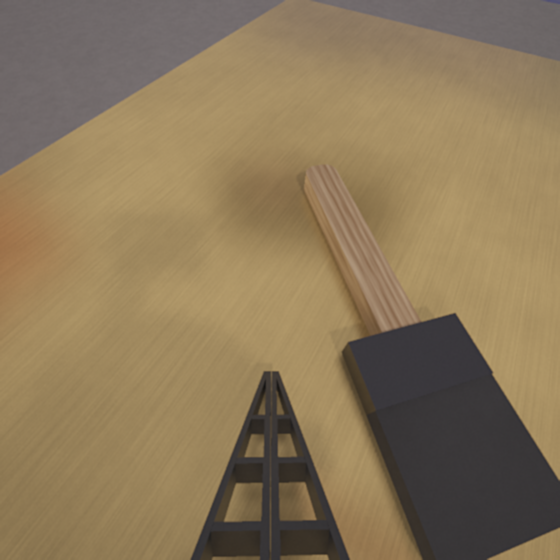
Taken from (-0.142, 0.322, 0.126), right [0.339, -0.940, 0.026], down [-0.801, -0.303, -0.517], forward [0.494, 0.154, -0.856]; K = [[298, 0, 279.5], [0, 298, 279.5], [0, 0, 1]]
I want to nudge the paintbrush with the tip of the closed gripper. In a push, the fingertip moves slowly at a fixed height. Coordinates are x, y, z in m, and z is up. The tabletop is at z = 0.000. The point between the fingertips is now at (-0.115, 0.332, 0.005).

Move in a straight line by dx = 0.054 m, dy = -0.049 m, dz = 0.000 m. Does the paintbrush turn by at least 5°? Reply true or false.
true
